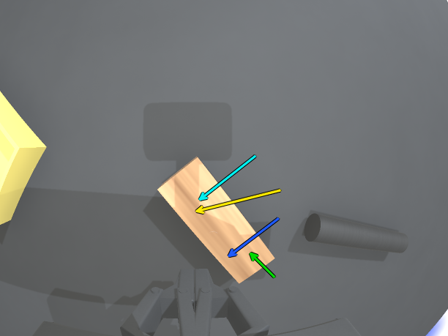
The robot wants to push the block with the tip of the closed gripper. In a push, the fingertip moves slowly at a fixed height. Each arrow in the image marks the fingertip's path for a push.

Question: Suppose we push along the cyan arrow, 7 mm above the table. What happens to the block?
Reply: It slides, and turns counterclockwise by about 40° (seen from above).
